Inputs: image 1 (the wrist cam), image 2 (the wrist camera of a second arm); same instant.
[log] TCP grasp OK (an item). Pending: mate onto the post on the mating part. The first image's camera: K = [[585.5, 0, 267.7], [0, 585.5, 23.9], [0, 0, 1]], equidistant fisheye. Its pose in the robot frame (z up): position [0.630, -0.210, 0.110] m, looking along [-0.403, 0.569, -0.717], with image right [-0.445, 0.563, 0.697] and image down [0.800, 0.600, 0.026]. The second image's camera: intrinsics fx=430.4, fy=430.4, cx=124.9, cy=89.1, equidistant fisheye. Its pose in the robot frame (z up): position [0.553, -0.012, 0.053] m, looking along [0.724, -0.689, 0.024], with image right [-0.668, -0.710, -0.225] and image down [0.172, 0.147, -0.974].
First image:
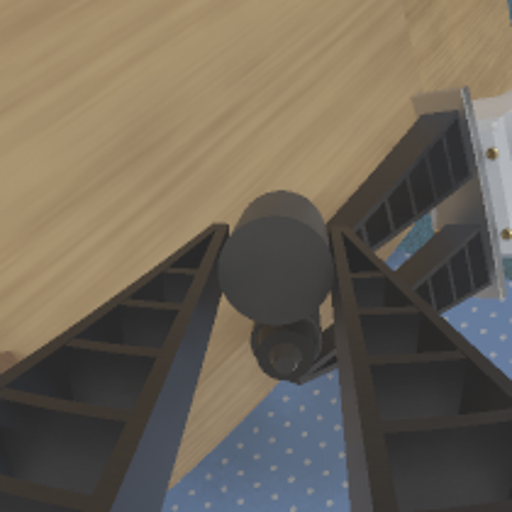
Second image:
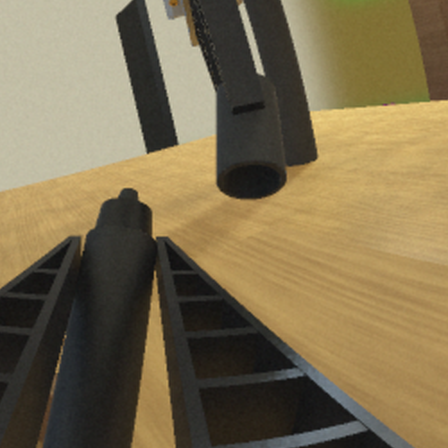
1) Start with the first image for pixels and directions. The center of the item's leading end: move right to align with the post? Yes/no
yes
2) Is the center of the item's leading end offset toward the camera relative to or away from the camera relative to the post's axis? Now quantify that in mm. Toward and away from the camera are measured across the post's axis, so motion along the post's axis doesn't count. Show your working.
The first image: leading end at (281, 232), post at (284, 366)
The second image: leading end at (251, 182), post at (129, 192)
Let g be the gap along the axis, d the offset away from the first image's camera, and s the offset to the right in the first image
s ≈ -3.5 mm
In the first image it looks -30.1 mm out along the axis: 0.42 g + 0.91 d + 0.03 s = -30.1
In the second image it looks 7.1 mm out along the axis: 0.85 g - 0.21 d + 0.48 s = 7.1
Solving: g = 2.0 mm, d = -33.9 mm
=> 33.9 mm toward
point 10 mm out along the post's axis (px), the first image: (283, 383)
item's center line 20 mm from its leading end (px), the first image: (278, 253)
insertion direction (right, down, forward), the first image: [0.05, 0.15, 0.99]
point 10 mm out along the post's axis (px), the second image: (133, 163)
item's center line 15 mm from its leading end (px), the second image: (249, 139)
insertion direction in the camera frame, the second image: [-0.14, 0.70, -0.70]
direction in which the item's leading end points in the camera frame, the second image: [-0.14, 0.70, -0.70]
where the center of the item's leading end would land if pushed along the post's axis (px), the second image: (251, 188)
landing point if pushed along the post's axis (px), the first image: (281, 231)
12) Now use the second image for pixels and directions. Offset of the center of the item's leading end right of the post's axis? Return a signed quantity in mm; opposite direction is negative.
33.8
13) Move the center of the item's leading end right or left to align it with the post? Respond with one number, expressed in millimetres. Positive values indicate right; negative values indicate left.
-33.8
